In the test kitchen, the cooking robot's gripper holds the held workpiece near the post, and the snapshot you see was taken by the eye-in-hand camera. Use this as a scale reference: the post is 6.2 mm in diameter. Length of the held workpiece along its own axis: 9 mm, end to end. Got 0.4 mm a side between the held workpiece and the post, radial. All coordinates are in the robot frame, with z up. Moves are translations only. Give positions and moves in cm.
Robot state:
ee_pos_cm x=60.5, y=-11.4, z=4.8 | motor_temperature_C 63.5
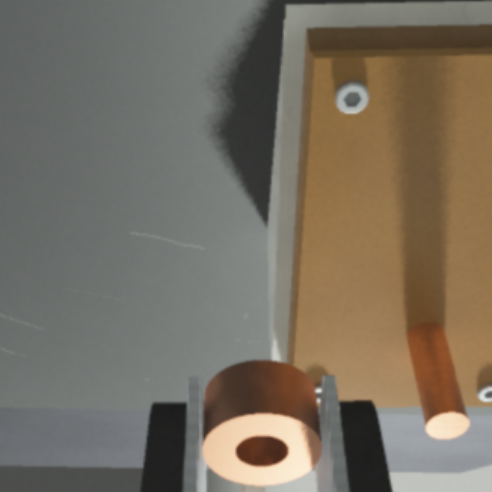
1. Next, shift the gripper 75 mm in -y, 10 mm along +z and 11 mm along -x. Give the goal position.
x=59.4, y=-18.9, z=5.8
